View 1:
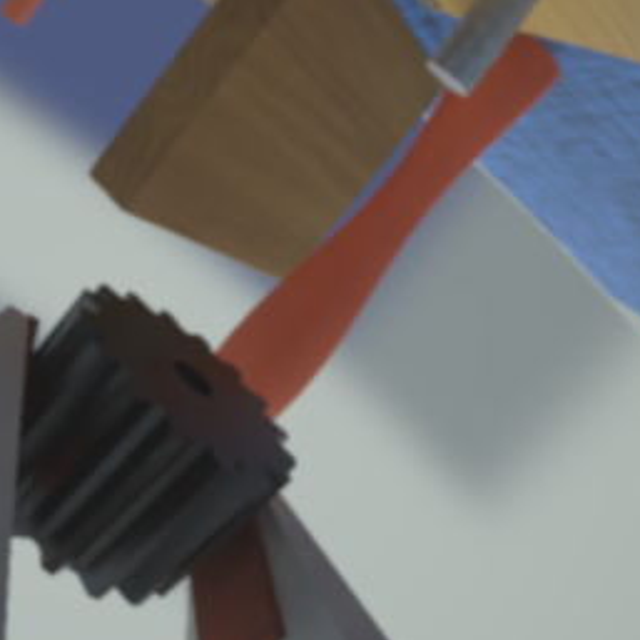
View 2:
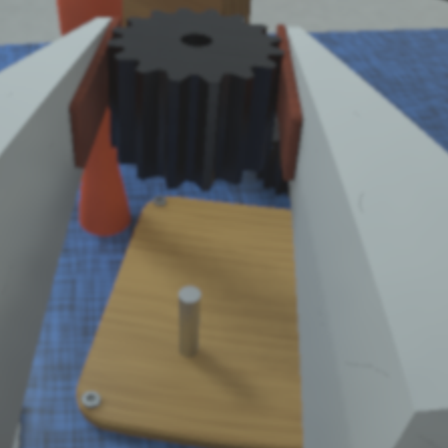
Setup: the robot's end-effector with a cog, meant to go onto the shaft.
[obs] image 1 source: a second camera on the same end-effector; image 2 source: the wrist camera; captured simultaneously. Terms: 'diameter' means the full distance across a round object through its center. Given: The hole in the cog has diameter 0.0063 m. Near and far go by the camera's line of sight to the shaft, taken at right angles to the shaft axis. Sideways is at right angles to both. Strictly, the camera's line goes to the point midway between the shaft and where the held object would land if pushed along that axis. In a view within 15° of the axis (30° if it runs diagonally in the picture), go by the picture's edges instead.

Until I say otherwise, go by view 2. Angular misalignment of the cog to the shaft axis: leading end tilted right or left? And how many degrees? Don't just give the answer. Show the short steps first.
Leading end at x=190, y=140
20 mm back along its center line: x=195, y=55
If it were straight, that would be at x=193, y=55
The difference has a component of 2.6 px right
At about 5.15 px/mm, that's 2.6 / 5.15 = 0.5 mm
Its back end leans asin(0.5 / 20) = 1° that way, so its leading end points left
So: 1° left

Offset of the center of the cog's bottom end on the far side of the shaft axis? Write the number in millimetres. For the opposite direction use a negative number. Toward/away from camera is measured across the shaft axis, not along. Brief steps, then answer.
View 2: leading end at x=190, y=140, shaft at x=189, y=294
View 1: leading end at x=193, y=378, shaft at x=447, y=79
Let g be the gap along the axis, d the offset away from view 2's camera, and s the offset to the right in view 2
s ≈ -0.5 mm
In view 2 it looks 32.1 mm out along the axis: 0.65 g + 0.76 d = 32.1
In view 1 it looks 45.0 mm out along the axis: 0.98 g + 0.2 d - 0.07 s = 45.0
Solving: g = 45.1 mm, d = 3.6 mm
So: 3.6

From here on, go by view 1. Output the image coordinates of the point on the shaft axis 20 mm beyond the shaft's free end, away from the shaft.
x=334, y=220

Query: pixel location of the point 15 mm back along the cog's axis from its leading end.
x=118, y=460

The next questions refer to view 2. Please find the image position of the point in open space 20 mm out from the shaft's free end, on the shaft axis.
x=190, y=238

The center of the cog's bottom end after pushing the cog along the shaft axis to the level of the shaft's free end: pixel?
x=187, y=284

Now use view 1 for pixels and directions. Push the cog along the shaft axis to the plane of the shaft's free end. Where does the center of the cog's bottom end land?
x=438, y=80

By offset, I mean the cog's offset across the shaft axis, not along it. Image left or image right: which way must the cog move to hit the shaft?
Image right

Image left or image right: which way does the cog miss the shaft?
Image left

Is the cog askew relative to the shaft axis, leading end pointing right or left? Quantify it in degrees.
1° right
